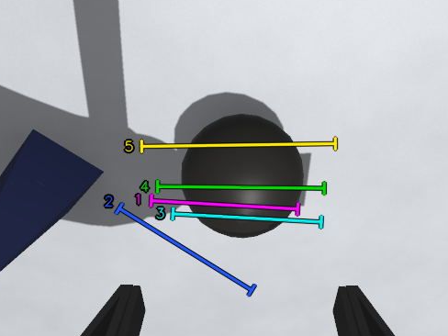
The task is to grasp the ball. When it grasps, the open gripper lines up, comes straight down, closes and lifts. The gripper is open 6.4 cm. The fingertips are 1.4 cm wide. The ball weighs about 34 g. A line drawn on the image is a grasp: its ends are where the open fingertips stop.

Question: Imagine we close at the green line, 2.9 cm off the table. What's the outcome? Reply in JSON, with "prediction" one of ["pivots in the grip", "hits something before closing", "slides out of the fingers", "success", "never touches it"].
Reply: {"prediction": "success"}
